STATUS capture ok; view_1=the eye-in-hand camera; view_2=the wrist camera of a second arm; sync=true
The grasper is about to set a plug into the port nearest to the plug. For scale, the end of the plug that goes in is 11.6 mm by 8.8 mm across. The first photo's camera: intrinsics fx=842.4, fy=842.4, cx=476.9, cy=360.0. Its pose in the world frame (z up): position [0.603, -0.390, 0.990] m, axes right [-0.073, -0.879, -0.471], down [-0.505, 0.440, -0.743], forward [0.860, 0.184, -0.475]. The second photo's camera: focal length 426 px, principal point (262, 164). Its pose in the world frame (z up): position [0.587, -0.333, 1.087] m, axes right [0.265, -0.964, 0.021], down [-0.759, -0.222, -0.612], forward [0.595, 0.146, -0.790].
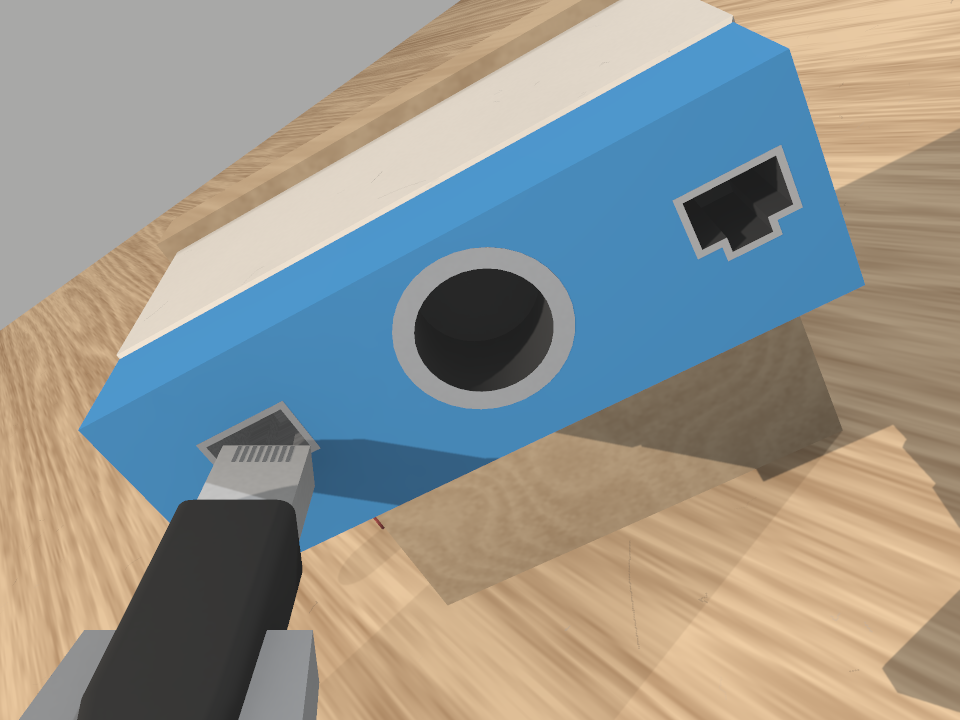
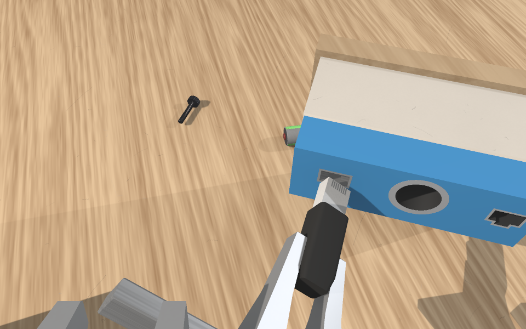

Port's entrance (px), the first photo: (258, 446)
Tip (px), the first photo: (269, 464)
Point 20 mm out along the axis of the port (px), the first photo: (232, 548)
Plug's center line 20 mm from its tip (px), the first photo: (231, 566)
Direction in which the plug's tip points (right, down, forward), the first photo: [0.00, -0.47, 0.88]
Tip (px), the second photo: (335, 187)
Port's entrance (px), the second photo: (334, 178)
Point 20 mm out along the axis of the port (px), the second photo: (326, 217)
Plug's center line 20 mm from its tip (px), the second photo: (325, 224)
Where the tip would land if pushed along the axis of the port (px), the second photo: (336, 181)
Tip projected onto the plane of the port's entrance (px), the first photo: (272, 451)
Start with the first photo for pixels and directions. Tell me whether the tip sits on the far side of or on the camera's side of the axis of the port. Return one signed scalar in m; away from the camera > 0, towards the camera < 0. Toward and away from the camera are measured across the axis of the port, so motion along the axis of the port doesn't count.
0.0004
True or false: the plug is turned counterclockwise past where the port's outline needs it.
False
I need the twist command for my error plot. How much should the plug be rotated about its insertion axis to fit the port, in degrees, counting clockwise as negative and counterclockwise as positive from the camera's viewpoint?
28°
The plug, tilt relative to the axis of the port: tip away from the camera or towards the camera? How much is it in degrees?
1° away
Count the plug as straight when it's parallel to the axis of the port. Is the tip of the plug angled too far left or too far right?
Too far right
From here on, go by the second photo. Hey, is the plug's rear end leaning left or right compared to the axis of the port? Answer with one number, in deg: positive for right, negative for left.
-2
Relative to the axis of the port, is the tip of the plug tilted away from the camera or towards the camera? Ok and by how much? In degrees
4° away
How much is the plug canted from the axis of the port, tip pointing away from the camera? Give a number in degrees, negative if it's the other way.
4
